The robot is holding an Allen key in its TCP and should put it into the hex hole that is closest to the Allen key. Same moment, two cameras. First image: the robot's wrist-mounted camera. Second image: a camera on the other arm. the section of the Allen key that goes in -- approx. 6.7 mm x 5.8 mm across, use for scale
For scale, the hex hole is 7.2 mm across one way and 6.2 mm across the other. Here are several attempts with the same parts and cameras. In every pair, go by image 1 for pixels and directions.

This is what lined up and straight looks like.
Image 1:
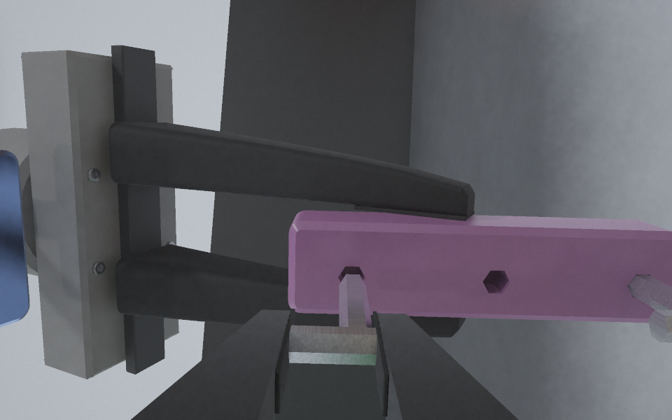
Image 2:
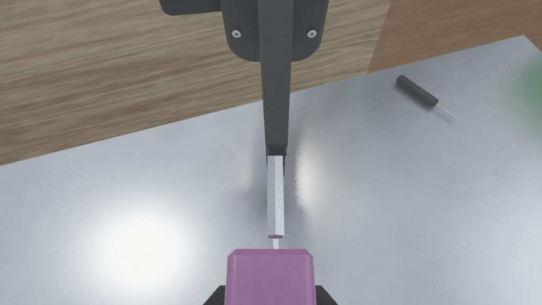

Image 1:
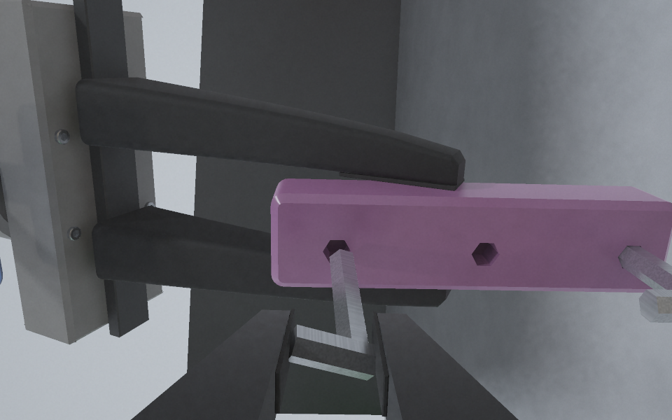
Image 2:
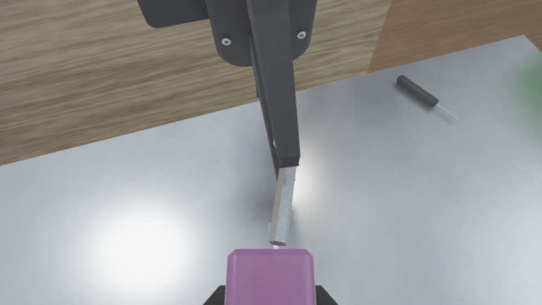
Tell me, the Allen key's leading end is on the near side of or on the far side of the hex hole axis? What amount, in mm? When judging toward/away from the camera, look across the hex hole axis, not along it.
Far side, 0.7 mm
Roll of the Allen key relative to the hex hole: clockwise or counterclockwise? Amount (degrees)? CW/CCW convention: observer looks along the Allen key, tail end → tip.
Clockwise, 18°
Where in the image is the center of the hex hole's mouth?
(337, 251)
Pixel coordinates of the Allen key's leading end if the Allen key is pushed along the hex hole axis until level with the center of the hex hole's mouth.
(341, 254)

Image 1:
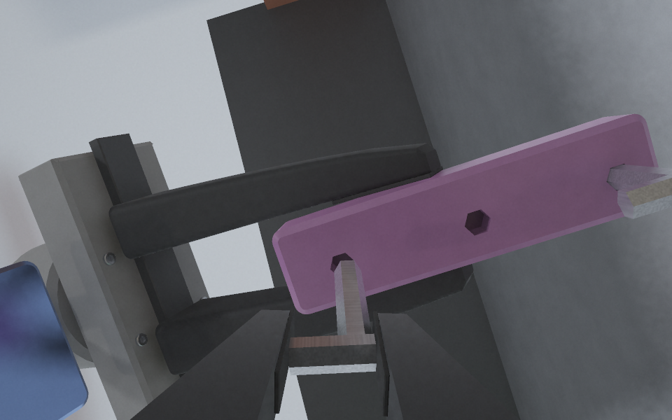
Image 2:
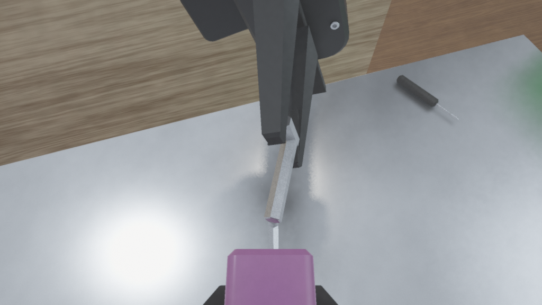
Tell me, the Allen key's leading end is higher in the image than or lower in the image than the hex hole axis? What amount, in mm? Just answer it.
Higher, 1.7 mm
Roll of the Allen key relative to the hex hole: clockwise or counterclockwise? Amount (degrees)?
Clockwise, 17°
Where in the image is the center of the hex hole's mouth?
(342, 265)
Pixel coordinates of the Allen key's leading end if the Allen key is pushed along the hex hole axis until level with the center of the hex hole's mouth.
(349, 259)

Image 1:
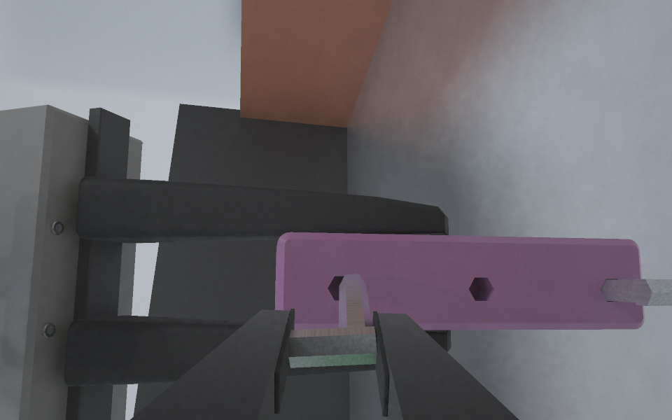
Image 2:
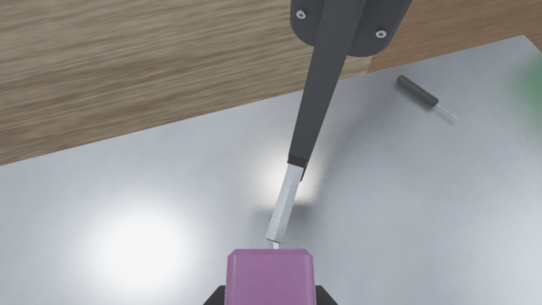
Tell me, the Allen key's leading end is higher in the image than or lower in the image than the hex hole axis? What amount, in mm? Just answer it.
Higher, 0.9 mm
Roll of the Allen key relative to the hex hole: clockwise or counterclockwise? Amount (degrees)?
Counterclockwise, 5°
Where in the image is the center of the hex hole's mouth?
(341, 288)
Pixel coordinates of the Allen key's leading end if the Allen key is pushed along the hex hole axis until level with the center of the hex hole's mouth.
(349, 284)
